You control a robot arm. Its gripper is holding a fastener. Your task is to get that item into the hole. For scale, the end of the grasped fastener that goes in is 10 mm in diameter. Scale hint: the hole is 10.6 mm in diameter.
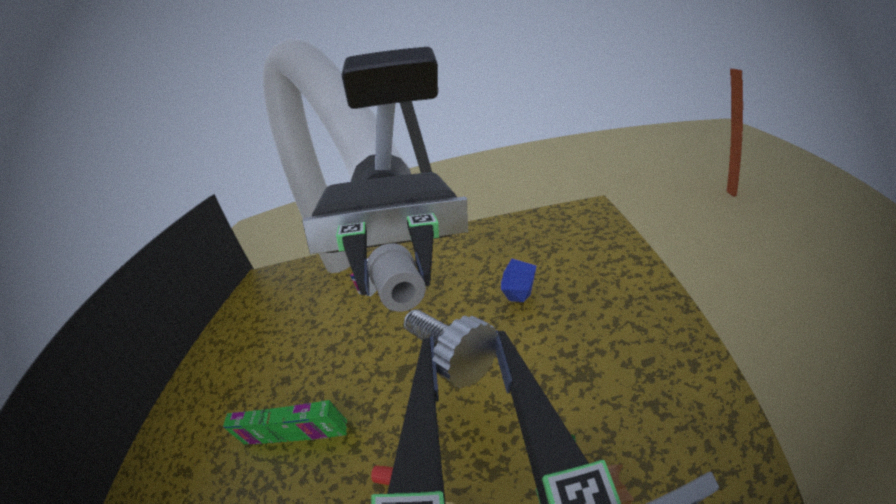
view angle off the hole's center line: 34°
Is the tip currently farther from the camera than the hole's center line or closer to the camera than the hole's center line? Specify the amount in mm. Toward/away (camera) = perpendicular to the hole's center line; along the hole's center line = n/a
farther, 5.6 mm
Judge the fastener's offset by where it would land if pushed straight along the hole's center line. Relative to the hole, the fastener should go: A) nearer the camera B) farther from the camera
A
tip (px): x=413, y=320
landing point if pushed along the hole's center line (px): x=405, y=303
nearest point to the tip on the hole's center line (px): x=411, y=309
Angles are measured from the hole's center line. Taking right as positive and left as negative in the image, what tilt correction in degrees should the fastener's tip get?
22°
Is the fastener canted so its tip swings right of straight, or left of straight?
Left
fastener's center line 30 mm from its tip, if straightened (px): x=439, y=371
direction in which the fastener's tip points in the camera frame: [-0.66, -0.21, 0.72]
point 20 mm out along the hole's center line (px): x=416, y=319
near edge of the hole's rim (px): x=398, y=283
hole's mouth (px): x=403, y=292
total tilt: 22°
